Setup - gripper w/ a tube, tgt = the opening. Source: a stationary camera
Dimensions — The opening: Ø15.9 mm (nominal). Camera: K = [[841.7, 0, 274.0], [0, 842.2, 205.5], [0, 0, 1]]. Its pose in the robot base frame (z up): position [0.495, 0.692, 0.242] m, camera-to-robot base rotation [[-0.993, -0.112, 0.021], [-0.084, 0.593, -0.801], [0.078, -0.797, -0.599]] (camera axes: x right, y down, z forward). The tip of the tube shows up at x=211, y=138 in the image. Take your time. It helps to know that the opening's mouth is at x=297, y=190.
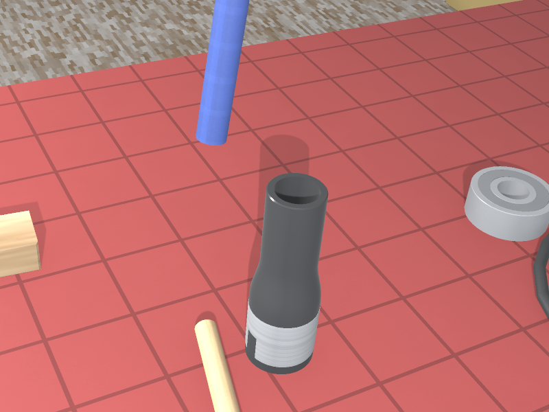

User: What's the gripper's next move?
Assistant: Tilt the tube's tail end 5 degrees left and 8 degrees closer to the camera, pivoting on its tip. Move the tube 30 mm right and 12 mm closer to the camera. Then push it straight in.
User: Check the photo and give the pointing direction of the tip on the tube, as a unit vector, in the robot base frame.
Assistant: [0.09, 0.15, -0.99]
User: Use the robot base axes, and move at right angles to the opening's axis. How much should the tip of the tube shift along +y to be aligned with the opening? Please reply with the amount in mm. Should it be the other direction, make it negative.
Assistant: 10
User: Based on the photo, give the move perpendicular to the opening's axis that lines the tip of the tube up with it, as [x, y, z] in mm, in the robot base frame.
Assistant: [-31.1, 9.9, 0.0]
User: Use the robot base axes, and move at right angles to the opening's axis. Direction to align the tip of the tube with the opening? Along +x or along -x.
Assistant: -x
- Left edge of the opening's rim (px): x=274, y=188
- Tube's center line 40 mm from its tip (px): x=228, y=24
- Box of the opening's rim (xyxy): [274, 176, 320, 204]
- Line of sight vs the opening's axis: 54 degrees
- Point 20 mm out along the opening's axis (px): x=303, y=140
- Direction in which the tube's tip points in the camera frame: [-0.17, 0.86, 0.47]
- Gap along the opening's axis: 10 mm
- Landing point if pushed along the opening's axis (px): x=210, y=163
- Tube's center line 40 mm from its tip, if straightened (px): x=215, y=30
